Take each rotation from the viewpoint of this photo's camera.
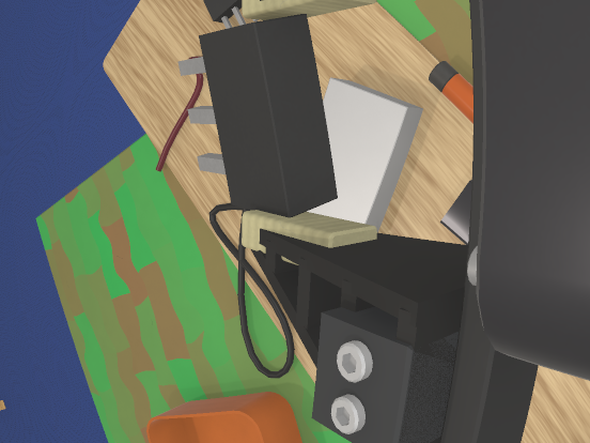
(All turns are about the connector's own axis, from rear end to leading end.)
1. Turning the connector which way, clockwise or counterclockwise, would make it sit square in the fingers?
Clockwise
